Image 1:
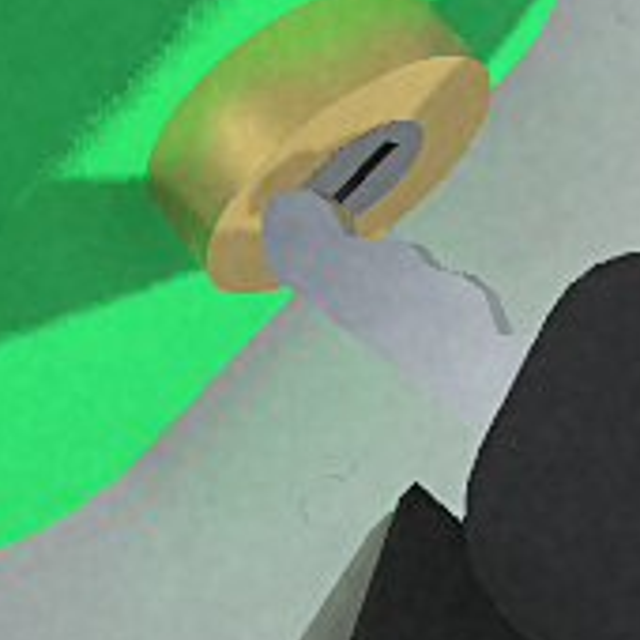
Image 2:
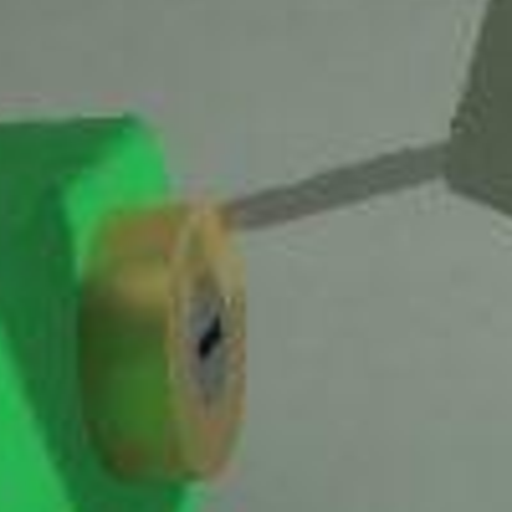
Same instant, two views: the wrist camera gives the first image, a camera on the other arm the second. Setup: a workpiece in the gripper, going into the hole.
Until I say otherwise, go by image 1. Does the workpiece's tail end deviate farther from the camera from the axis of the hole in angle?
no
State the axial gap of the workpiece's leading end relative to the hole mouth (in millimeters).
3 mm
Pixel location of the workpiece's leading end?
(276, 207)
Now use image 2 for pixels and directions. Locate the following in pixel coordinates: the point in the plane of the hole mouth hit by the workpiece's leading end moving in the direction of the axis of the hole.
(190, 220)
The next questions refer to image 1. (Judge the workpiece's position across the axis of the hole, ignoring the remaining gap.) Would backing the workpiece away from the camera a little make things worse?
No
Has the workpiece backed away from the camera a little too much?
No
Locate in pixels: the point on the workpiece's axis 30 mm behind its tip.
(555, 402)
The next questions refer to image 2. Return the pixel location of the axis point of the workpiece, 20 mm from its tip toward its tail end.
(398, 169)
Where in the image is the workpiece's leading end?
(218, 219)
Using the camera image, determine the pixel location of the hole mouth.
(209, 339)
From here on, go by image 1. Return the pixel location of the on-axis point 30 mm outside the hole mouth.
(564, 438)
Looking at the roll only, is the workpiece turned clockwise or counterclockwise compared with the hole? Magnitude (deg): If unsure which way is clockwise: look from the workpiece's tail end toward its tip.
0°
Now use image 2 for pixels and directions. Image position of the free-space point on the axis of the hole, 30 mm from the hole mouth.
(479, 330)
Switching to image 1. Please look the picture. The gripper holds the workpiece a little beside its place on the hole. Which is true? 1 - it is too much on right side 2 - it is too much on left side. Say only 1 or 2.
2
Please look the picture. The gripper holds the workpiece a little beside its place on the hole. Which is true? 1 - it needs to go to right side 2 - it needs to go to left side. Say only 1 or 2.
1
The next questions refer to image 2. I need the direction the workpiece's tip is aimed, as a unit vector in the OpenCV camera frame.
[-0.95, 0.26, -0.15]
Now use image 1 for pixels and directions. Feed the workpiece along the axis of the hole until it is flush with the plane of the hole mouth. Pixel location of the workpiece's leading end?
(255, 179)
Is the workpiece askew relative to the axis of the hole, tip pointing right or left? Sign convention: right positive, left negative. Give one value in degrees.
-14
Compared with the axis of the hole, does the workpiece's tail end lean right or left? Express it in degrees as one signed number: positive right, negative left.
14
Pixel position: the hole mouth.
(357, 177)
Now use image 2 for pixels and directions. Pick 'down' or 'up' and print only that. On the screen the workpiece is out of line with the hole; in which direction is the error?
up
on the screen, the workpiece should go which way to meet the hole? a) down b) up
a
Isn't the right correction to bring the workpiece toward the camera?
No
